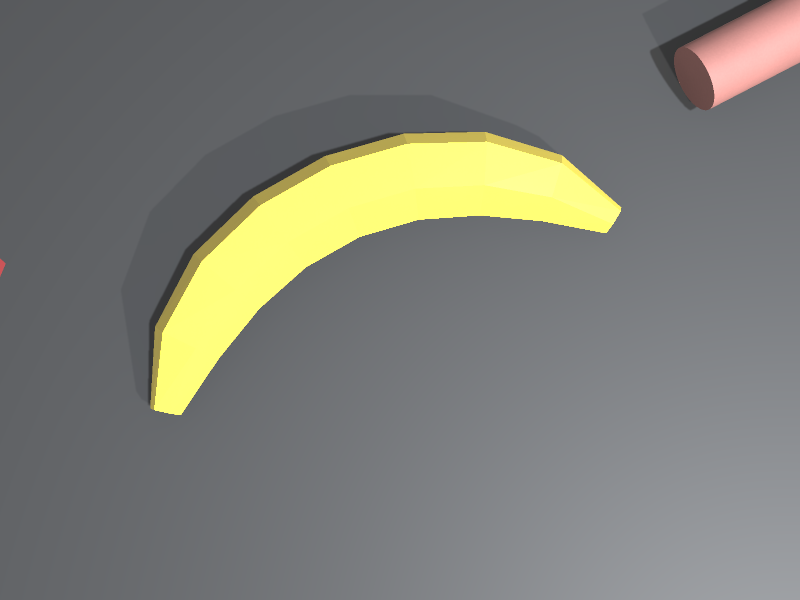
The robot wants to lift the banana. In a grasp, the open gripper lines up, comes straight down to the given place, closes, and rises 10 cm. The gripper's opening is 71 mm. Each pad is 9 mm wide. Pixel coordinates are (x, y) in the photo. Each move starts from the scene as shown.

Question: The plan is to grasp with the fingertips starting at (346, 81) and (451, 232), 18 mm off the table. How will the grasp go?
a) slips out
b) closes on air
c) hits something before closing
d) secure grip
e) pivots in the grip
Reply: a

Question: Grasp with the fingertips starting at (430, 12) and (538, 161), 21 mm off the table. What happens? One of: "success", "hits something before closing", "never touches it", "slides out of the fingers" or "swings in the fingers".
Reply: hits something before closing
